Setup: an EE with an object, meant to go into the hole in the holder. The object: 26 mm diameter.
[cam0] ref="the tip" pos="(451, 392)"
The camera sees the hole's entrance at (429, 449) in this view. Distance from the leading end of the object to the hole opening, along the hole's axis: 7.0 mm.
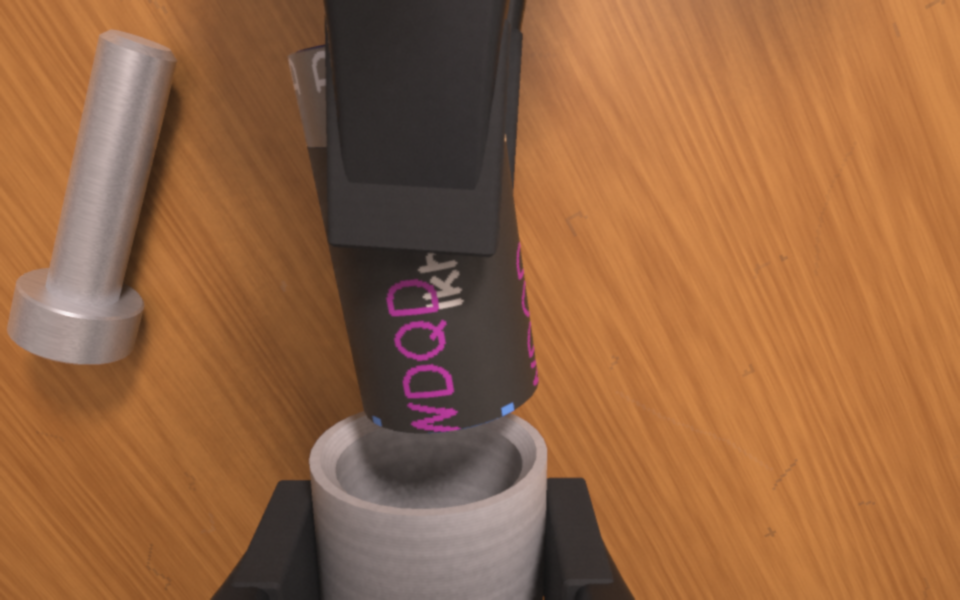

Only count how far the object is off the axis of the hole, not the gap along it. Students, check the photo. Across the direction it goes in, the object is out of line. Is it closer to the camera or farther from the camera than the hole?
Farther

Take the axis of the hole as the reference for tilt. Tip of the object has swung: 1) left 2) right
2

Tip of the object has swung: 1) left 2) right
2
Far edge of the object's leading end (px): (449, 360)
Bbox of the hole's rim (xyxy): [334, 408, 522, 499]
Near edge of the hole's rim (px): (428, 500)
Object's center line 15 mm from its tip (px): (434, 296)
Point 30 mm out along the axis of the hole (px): (423, 247)
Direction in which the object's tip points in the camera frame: [0.15, 0.94, 0.31]
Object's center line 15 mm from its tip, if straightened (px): (449, 295)
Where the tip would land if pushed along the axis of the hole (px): (452, 435)
